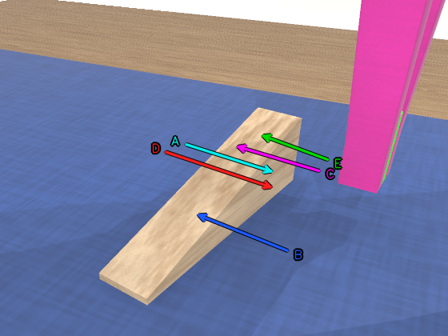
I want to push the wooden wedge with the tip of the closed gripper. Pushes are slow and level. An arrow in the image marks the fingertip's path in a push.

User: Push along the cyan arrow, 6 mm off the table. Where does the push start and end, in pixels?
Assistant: From [186, 144] to [270, 171]

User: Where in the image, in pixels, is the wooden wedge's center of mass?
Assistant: [232, 185]

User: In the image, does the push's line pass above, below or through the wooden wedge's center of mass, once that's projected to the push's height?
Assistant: Above it

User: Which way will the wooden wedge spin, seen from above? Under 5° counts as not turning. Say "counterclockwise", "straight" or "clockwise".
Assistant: clockwise
